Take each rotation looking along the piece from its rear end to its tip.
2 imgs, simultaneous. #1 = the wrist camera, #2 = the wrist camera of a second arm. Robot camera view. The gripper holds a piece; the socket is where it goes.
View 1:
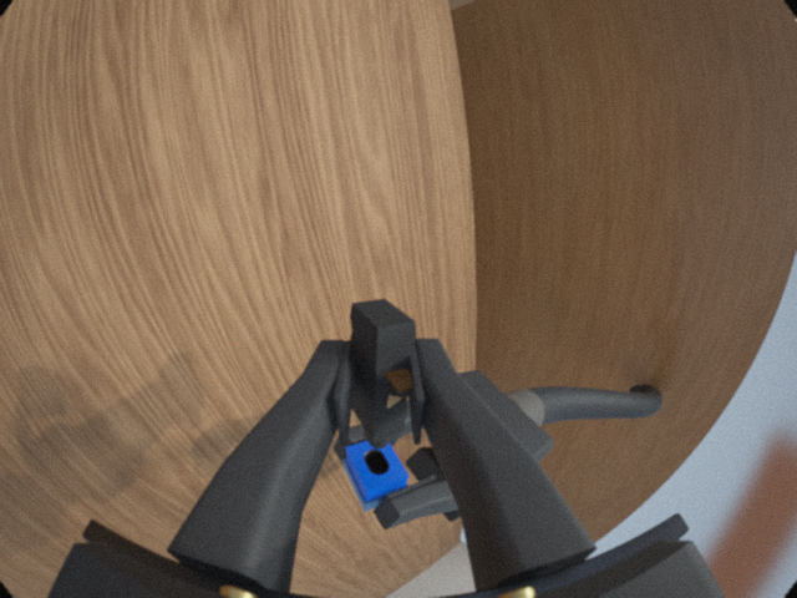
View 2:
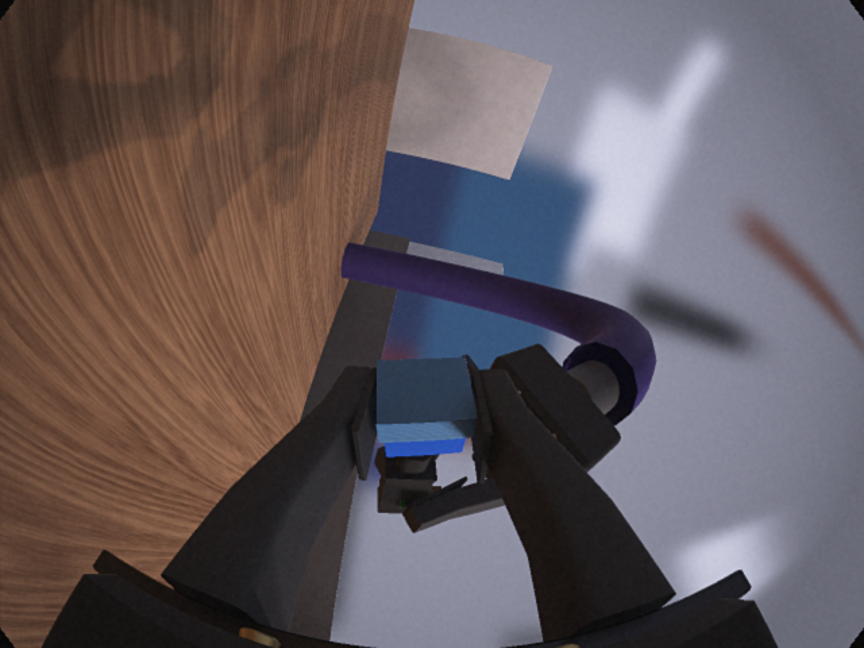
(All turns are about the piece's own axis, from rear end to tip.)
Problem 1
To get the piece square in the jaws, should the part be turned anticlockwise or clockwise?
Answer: clockwise
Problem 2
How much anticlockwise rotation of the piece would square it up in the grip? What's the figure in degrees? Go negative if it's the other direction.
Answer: -27
